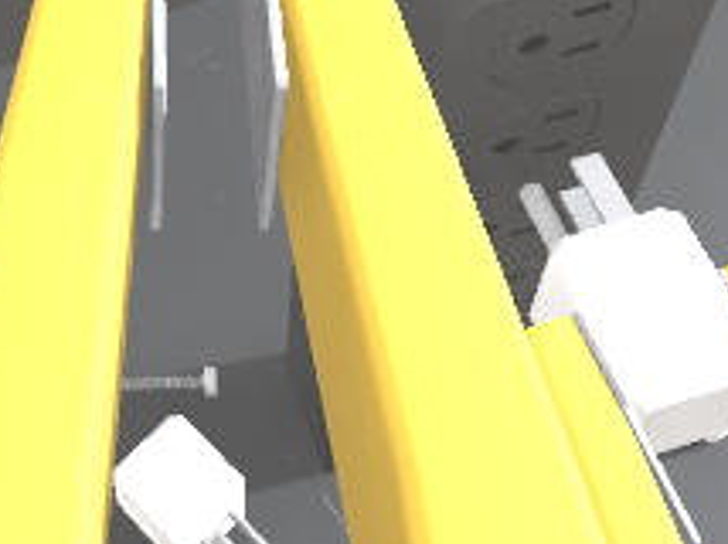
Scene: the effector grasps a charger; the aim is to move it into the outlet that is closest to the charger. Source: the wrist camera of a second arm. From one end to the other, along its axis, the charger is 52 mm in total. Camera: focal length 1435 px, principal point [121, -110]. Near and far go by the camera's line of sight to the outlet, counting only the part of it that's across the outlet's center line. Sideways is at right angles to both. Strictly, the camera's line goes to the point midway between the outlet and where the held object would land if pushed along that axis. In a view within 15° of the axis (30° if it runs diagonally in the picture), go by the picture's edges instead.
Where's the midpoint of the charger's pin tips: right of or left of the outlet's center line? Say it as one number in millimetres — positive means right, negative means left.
-0.1

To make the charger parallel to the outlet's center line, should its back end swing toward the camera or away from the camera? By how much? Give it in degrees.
0 deg
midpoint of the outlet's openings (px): [532, 139]
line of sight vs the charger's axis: 66 deg
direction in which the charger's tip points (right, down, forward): [-0.27, -0.71, 0.65]
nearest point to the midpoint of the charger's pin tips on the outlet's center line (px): [555, 179]
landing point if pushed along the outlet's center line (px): [532, 140]
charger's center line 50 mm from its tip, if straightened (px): [683, 410]
